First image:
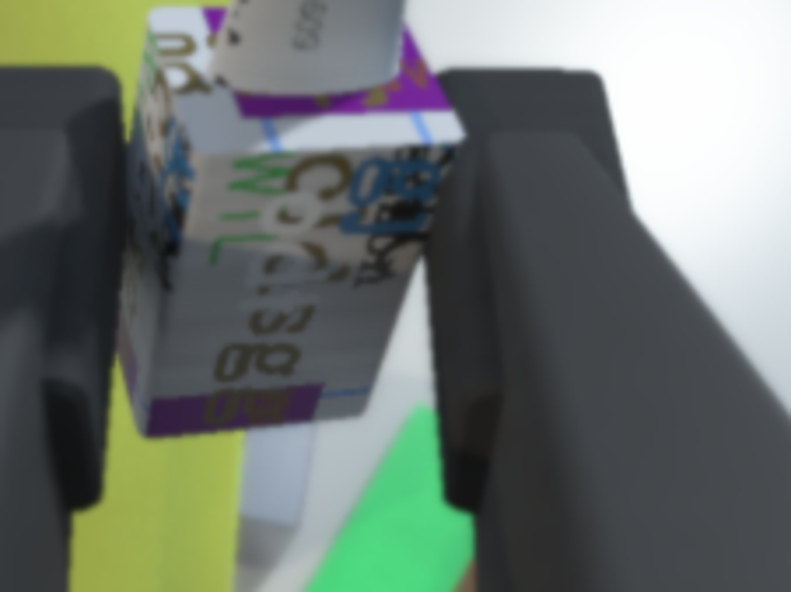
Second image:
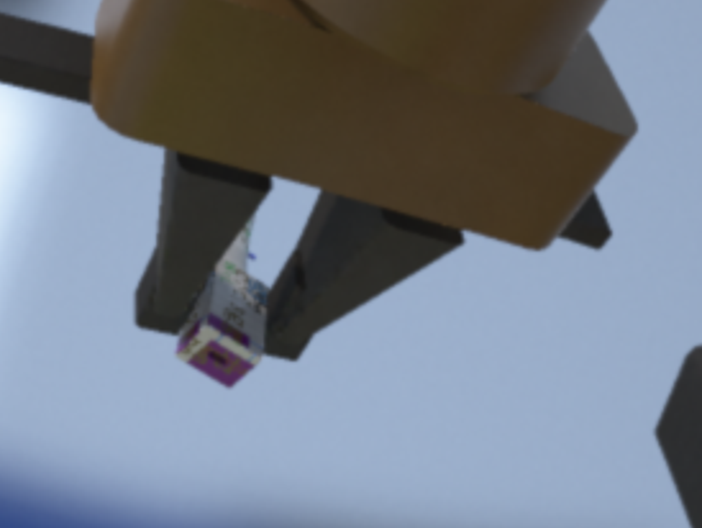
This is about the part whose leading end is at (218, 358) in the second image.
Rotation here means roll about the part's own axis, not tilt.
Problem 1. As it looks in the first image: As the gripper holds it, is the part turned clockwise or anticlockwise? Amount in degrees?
anticlockwise, 15°
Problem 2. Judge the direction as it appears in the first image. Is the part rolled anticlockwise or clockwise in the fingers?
anticlockwise
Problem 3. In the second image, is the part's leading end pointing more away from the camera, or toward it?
toward
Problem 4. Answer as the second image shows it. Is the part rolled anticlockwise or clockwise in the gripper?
clockwise
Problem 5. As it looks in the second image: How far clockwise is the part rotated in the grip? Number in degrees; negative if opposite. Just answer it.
15
